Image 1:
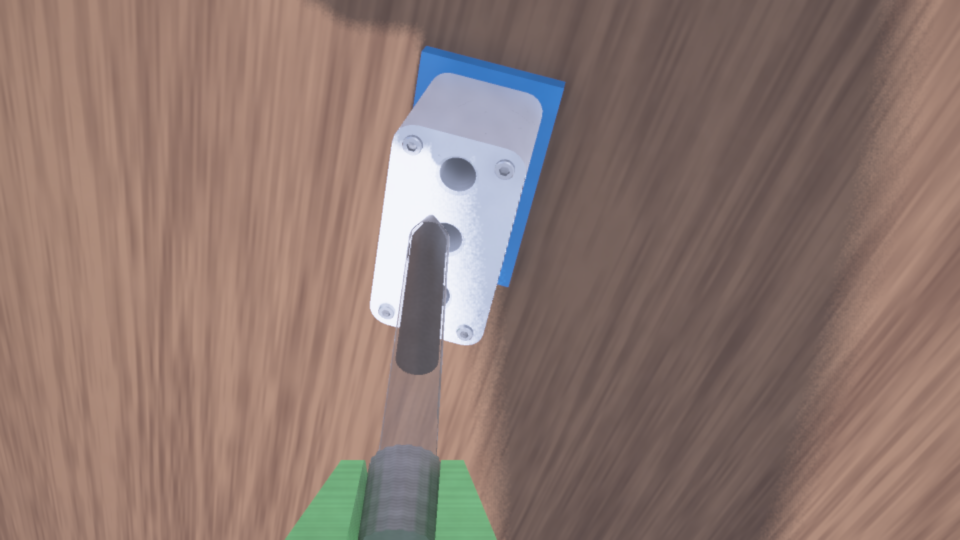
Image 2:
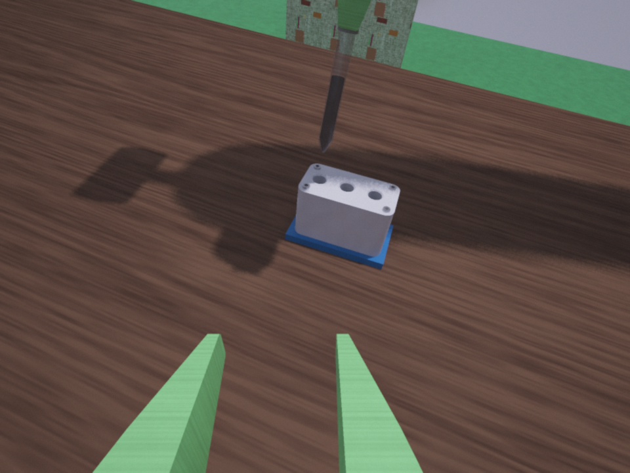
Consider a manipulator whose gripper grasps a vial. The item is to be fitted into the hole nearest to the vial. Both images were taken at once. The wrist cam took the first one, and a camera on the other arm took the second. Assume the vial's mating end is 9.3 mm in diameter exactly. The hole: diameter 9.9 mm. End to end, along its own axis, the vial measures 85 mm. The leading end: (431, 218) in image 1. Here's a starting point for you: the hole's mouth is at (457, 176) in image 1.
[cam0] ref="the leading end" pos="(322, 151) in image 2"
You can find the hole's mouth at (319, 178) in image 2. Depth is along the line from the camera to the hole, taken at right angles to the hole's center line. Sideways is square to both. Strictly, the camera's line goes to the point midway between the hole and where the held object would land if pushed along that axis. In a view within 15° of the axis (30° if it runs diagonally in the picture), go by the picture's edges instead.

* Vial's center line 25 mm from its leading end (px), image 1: (424, 284)
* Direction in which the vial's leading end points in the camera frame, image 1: [0.00, -0.61, 0.79]
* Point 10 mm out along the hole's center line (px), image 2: (321, 167)
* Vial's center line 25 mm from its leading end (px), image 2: (330, 114)
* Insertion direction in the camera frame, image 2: [-0.10, 0.69, 0.72]
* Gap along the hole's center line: 23.3 mm
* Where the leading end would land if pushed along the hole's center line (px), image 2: (319, 180)
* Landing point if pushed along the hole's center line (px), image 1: (451, 175)
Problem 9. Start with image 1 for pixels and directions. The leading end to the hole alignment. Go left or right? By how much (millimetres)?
1.4 mm right
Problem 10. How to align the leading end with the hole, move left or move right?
Right
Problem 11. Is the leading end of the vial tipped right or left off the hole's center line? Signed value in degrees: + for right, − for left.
-10.7
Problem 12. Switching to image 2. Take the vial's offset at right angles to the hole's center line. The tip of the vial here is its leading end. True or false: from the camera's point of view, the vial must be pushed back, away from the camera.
True
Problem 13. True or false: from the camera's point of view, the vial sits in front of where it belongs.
True
